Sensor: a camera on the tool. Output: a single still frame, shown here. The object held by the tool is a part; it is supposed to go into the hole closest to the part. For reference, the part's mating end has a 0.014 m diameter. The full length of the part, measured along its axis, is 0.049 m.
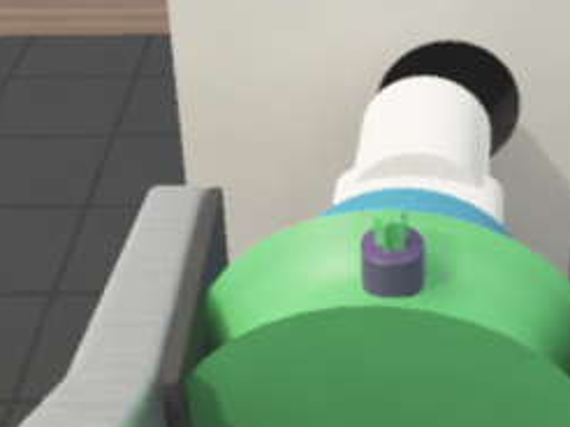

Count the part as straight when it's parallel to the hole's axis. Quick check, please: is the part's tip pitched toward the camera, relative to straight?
Yes
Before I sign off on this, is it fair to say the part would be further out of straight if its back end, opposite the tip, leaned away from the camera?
Yes
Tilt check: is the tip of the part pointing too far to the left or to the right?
right
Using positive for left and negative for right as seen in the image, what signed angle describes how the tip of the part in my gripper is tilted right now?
-5°
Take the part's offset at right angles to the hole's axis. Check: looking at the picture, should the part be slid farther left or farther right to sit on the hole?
Farther right
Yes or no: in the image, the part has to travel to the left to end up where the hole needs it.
No
